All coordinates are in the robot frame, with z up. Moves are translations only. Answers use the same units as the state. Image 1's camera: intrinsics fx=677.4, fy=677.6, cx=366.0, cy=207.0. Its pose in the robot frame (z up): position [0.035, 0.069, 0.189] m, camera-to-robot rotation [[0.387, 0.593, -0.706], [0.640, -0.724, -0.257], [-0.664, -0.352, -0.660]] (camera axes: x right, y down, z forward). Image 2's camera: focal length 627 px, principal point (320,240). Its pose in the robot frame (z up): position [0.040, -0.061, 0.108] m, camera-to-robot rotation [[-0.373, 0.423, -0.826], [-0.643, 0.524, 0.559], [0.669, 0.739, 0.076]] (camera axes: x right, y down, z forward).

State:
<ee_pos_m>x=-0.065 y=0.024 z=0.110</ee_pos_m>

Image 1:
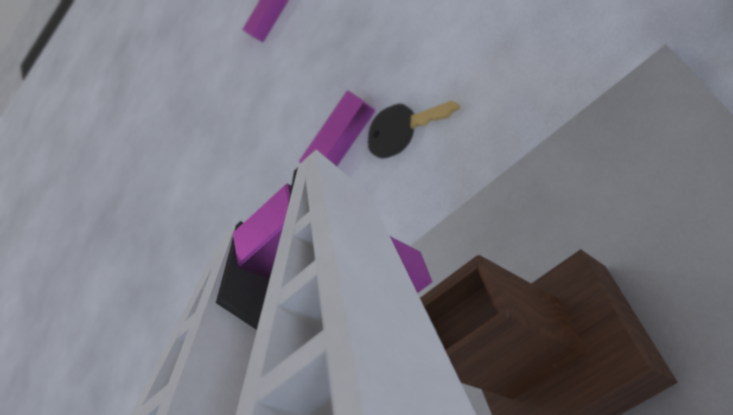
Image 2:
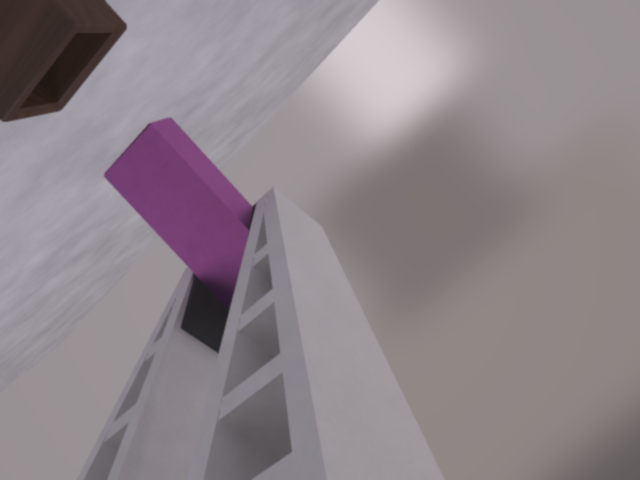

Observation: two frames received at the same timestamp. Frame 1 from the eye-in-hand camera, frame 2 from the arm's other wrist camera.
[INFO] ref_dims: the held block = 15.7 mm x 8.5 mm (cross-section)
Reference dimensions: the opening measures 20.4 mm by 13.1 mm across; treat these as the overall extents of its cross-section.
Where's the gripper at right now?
x=-0.065 y=0.024 z=0.110
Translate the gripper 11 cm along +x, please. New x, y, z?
x=0.045 y=0.024 z=0.110
